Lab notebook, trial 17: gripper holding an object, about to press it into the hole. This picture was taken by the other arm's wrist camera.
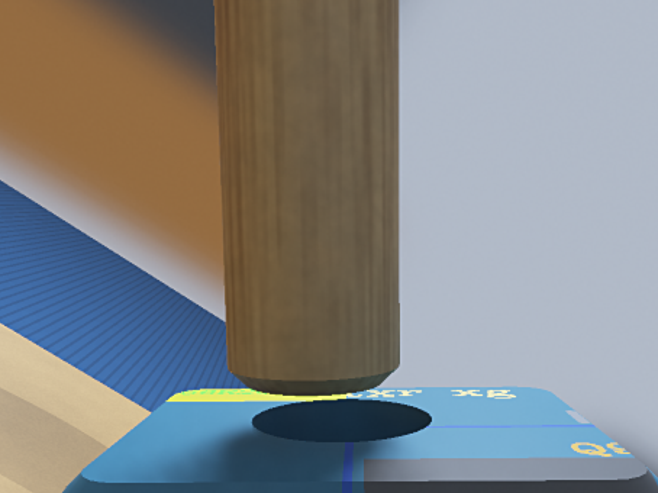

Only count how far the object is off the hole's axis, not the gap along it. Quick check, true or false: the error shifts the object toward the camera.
True
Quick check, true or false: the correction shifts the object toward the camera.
False
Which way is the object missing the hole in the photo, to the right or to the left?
It's missing it to the left.
